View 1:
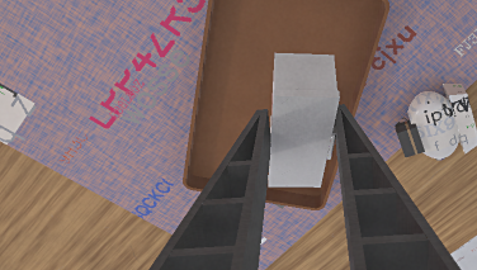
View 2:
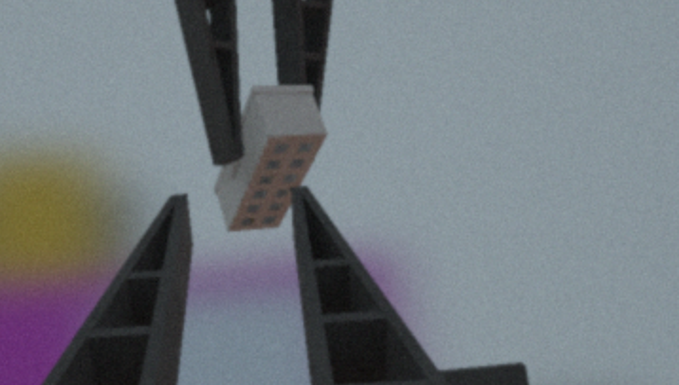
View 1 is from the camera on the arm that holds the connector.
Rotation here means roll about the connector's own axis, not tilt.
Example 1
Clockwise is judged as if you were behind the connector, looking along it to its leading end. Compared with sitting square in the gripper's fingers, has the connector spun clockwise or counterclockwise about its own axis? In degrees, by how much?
8° clockwise
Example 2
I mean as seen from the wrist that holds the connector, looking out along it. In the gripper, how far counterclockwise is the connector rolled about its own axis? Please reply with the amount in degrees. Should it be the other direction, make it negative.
-8
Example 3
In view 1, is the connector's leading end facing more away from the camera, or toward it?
Away
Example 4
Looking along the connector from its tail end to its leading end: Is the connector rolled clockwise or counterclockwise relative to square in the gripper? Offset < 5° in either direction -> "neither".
Clockwise
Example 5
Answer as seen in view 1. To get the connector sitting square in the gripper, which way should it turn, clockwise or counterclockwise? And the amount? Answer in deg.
8° counterclockwise
